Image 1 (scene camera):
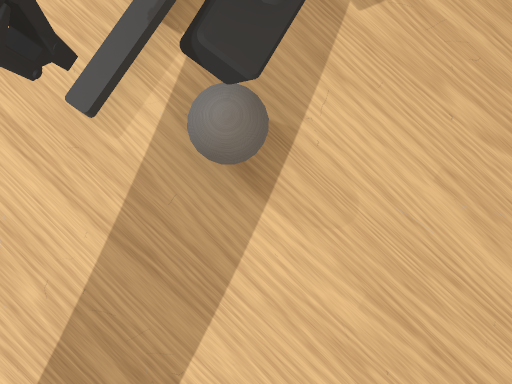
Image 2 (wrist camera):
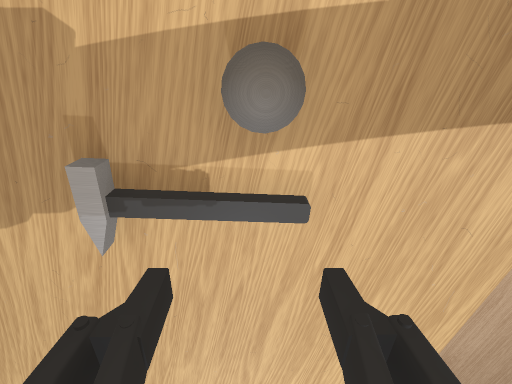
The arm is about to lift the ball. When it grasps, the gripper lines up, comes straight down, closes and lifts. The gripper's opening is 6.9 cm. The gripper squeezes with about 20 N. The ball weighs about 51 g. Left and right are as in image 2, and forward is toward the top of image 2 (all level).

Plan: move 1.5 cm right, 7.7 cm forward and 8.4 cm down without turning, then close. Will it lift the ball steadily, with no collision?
Yes

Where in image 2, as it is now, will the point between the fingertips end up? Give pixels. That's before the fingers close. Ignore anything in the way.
(269, 92)

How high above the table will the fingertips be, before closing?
3.4 cm
